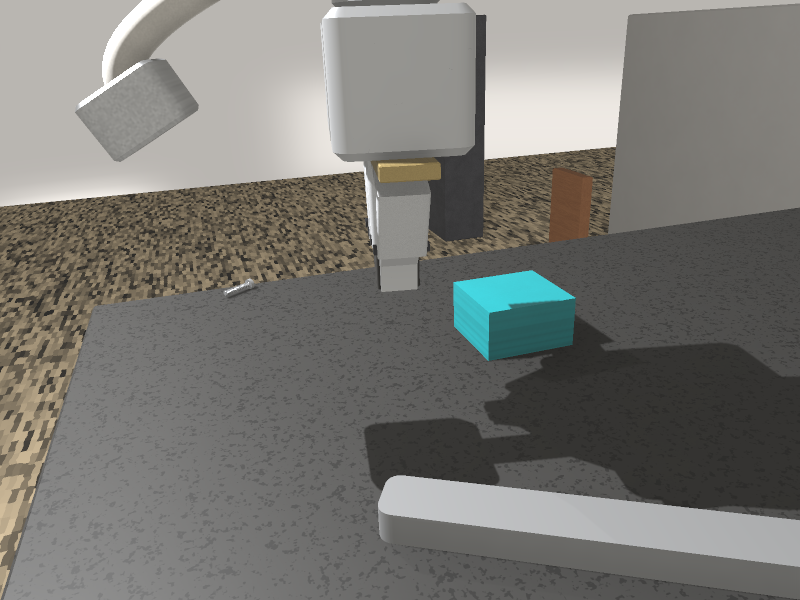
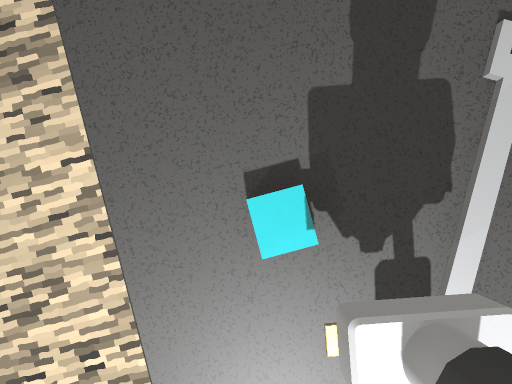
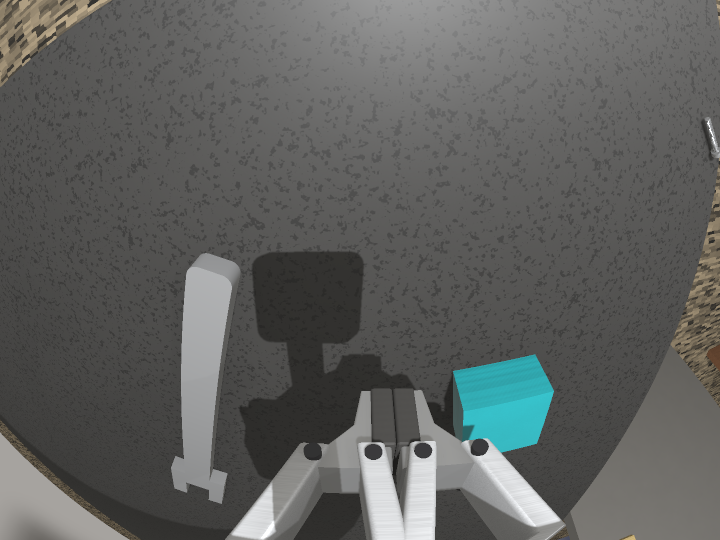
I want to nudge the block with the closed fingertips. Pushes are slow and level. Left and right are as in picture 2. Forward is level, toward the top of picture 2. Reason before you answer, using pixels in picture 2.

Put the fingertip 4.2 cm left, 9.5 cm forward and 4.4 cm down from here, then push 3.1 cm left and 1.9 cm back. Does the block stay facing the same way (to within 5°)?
Center of mass: [281, 221]
Path: [323, 195] to [289, 216]
The line of the push goes through the center of mass.
That leaves almost no lever to turn it.
Answer: Yes.
